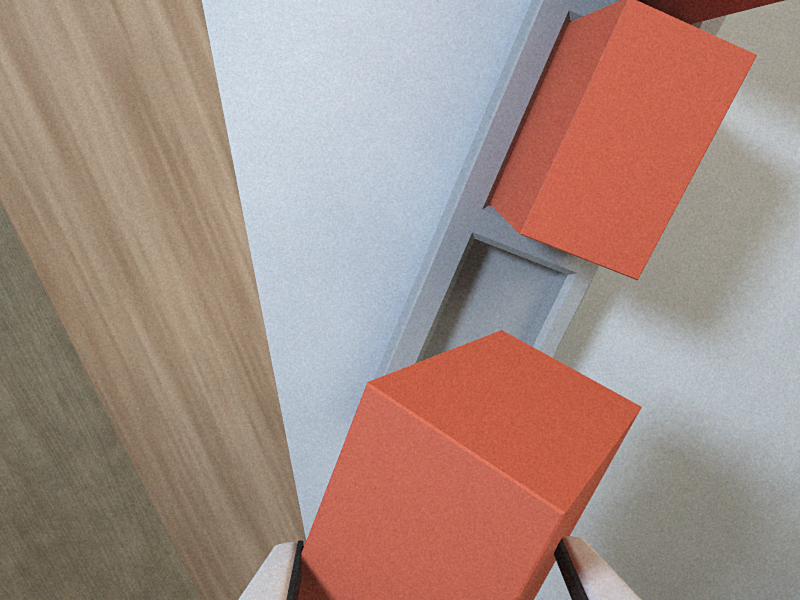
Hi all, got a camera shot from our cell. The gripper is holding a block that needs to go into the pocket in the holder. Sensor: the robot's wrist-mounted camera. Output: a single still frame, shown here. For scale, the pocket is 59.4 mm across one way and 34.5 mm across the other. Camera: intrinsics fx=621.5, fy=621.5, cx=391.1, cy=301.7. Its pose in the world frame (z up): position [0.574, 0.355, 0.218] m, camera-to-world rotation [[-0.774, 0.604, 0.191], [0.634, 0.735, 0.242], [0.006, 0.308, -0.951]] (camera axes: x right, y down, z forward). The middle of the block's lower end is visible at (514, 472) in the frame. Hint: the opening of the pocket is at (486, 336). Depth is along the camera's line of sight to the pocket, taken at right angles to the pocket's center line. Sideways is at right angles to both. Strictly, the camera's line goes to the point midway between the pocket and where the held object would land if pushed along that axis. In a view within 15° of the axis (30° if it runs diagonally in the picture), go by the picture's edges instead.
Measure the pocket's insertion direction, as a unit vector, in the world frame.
[0.00, 0.00, -1.00]
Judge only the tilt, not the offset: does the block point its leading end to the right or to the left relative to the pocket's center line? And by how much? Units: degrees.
25 degrees right
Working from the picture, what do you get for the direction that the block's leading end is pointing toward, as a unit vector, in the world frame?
[-0.31, 0.46, -0.84]
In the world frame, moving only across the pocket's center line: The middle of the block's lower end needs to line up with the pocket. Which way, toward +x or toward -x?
-x
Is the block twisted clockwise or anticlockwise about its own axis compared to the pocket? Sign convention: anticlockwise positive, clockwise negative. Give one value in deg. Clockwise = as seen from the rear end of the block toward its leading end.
+1
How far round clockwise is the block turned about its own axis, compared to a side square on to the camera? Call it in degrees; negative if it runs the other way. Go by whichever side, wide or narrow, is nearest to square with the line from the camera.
-16
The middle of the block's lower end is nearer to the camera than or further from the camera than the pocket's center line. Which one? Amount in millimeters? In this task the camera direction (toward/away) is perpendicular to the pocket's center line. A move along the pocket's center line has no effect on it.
3.6 mm further
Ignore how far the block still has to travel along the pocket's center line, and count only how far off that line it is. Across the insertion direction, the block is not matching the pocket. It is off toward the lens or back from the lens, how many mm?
Back from the lens, 3.6 mm.
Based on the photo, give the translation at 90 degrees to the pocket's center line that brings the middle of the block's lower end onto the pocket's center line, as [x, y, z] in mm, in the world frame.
[-6.9, -1.5, 0.0]
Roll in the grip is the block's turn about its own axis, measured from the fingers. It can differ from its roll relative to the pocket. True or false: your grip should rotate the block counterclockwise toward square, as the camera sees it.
True
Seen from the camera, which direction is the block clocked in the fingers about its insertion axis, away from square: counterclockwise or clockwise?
clockwise
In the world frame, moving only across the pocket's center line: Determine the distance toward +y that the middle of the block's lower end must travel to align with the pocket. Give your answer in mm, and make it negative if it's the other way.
-1.5
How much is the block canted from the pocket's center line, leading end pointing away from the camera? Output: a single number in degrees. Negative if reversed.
+22
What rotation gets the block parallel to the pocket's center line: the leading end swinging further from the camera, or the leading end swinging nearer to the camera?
nearer
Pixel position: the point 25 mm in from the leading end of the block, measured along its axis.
(470, 515)
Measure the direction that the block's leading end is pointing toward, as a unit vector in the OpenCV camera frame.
[0.52, -0.11, 0.85]
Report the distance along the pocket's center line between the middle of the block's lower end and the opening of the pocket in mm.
74.4 mm
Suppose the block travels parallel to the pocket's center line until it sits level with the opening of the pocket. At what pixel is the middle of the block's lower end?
(473, 351)
